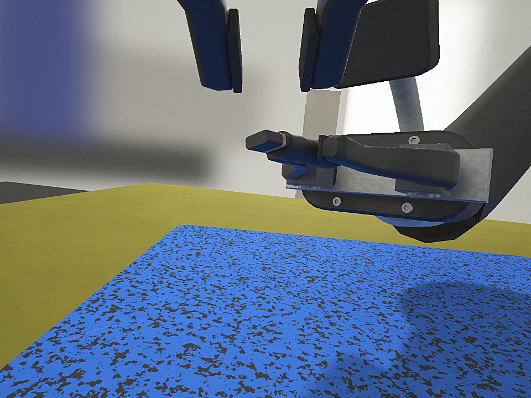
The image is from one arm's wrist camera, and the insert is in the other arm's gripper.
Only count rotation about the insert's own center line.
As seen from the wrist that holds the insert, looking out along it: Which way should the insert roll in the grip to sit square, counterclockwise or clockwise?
Counterclockwise
